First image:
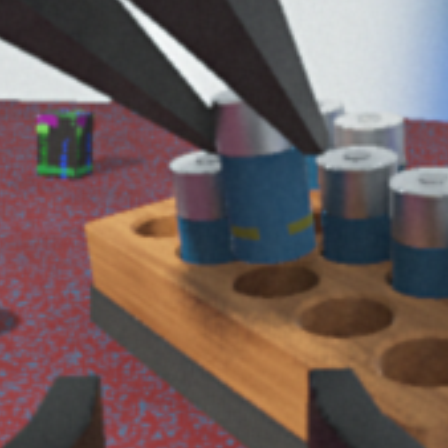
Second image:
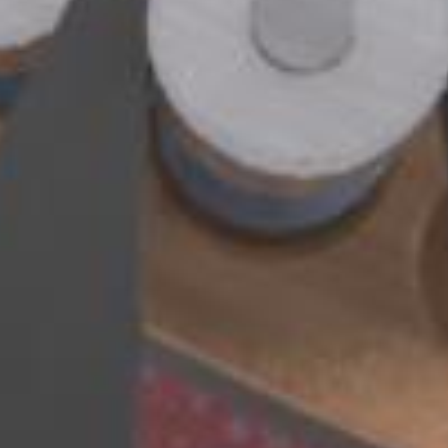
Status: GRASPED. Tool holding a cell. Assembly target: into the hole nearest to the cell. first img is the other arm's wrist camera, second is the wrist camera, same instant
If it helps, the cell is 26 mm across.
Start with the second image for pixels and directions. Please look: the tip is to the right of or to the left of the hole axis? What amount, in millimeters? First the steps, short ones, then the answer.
Tip at x=277, y=115, hole at x=267, y=131
Gap along the axis ≈ 9.2 mm
Pushed straight in, it lands at x=268, y=127
Its miss has a component of 1.3 px to the right
Scale that way ≈ 8.71 px/mm
Offset = 1.3 / 8.71 = 0.1 mm
=> 0.1 mm right
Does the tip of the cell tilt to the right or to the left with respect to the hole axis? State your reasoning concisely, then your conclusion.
Tip at x=277, y=115
50 mm back along its center line: x=303, y=21
If it were straight, that would be at x=337, y=22
The difference has a component of 34.0 px to the left
At about 12.03 px/mm, that's 34.0 / 12.03 = 2.8 mm
Its rear end leans asin(2.8 / 50) = 3° that way, so its tip points to the right
=> right
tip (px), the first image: x=274, y=249
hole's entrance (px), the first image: x=276, y=277
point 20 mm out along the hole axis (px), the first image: x=271, y=217
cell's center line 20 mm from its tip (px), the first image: x=266, y=187
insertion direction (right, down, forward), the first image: [0.10, 0.91, 0.40]
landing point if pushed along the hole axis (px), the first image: x=277, y=276
